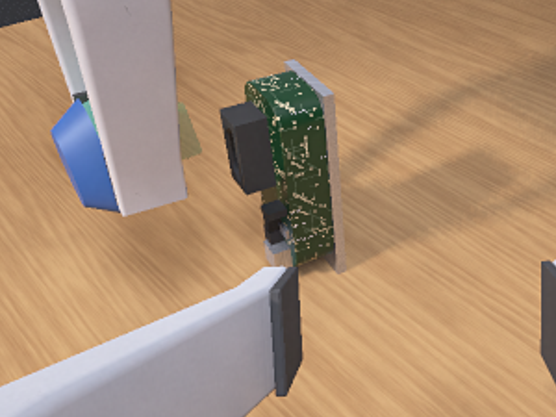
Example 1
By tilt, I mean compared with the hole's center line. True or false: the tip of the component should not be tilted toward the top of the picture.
True
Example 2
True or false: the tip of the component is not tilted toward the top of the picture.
False
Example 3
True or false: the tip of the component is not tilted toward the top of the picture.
False
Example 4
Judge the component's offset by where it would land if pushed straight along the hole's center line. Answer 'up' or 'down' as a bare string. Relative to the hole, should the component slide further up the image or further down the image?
down
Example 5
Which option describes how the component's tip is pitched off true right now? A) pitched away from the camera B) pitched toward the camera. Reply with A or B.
A
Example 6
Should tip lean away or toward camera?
toward
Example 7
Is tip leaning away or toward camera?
away
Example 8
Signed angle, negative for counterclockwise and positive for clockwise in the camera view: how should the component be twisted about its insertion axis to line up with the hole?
29.2°
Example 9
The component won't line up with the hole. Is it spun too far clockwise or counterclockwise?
It's spun 29.2° too far counterclockwise.
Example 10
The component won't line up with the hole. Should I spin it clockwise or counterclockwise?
Spin it 29.2° clockwise.
